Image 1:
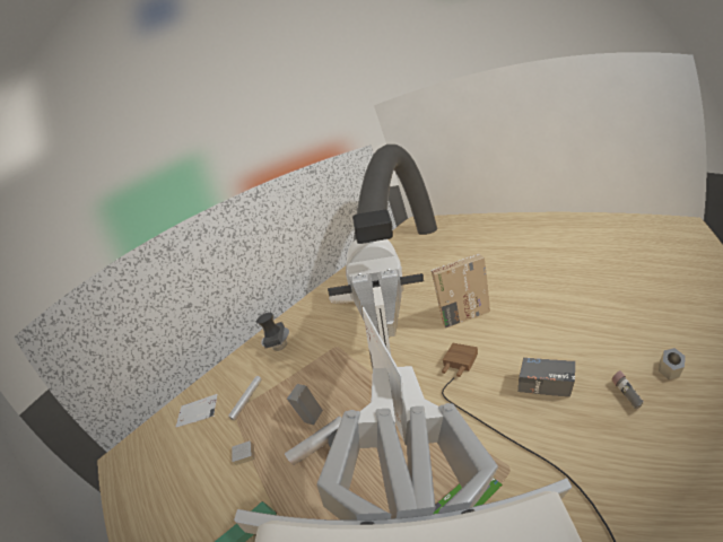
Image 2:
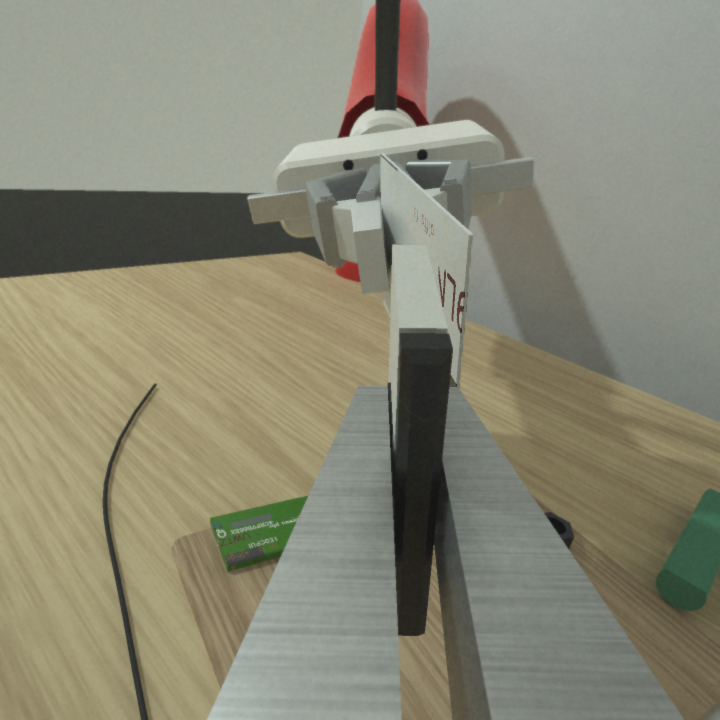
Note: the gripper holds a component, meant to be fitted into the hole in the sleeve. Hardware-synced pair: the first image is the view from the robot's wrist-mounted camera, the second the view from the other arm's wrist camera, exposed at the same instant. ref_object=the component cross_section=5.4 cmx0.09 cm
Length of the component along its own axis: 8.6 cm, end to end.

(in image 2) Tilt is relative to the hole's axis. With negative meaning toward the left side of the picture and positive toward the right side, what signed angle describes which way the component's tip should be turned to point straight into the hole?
-11°

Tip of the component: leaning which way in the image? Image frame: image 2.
Right

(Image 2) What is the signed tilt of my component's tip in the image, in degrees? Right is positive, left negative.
11°

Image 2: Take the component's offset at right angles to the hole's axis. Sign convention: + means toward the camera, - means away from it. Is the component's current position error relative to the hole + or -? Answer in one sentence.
The error is +.

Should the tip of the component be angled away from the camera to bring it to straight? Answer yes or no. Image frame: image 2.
no

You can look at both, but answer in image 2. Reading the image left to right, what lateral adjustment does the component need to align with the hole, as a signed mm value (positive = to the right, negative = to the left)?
-13.4 mm
